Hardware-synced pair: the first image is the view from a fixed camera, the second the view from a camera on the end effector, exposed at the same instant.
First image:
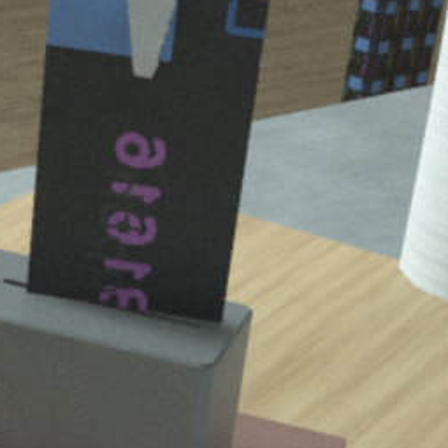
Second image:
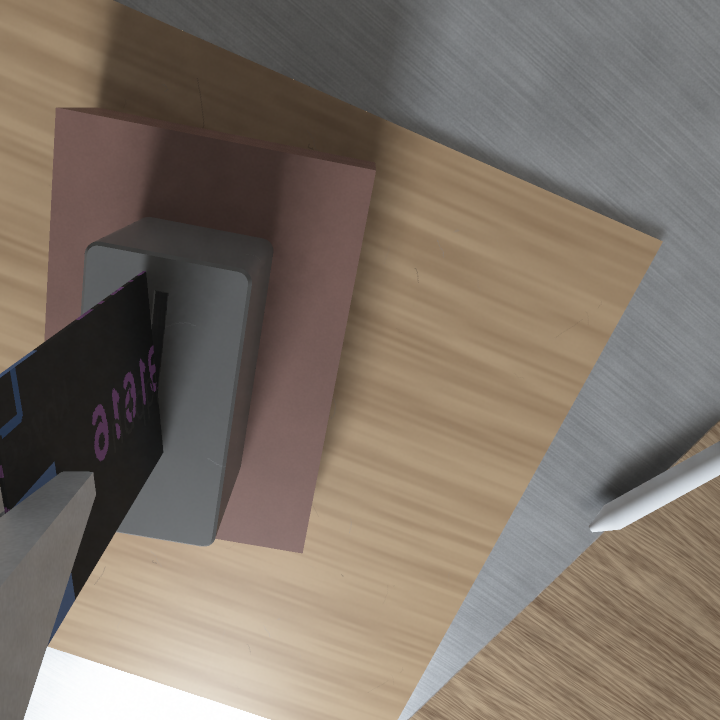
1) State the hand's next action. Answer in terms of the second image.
Roll the held plastic card 11° clockwise, as seen from its tail end. Shift the held plastic card 0.13 cm left and 0.67 cm down in the image. Then guide it straight in.
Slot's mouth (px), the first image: [100, 302]
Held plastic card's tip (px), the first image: [123, 307]
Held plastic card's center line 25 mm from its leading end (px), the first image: [133, 220]
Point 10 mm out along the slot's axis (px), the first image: [104, 268]
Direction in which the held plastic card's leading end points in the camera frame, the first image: [-0.11, 0.86, 0.50]
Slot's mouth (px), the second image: [151, 387]
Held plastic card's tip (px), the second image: [153, 365]
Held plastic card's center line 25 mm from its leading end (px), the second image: [125, 399]
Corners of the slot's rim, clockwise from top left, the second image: [155, 291], [167, 293], [148, 475], [137, 473]
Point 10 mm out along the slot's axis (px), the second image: [141, 400]
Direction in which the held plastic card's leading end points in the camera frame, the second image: [0.01, -0.33, 0.94]
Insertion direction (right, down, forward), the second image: [0.01, -0.33, 0.94]
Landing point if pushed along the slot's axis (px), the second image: [153, 365]
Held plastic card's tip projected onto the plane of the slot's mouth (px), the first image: [123, 307]
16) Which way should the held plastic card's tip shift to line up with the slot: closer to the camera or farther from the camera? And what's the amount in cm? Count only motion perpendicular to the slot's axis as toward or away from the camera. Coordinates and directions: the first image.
0.19 cm farther
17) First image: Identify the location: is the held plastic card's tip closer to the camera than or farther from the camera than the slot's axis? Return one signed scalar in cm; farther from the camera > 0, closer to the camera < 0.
-0.19
